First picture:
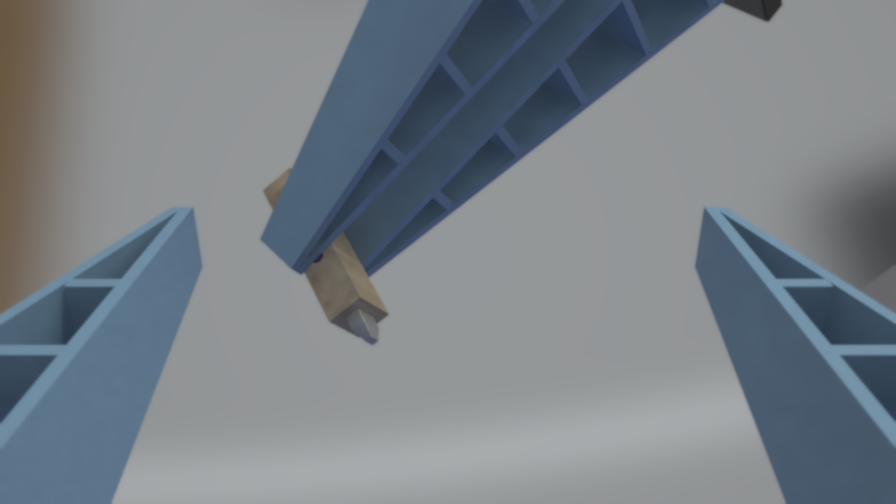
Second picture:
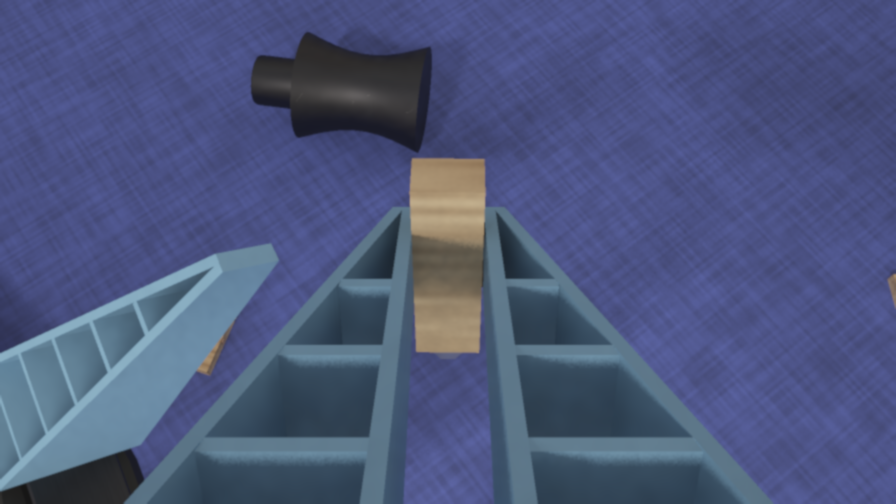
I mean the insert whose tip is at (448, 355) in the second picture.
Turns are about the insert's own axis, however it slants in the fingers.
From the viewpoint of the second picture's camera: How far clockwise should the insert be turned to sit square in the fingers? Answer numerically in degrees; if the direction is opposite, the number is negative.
-1

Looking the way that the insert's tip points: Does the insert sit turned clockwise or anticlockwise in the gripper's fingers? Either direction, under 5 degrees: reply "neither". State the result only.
neither

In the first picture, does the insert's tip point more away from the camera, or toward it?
toward
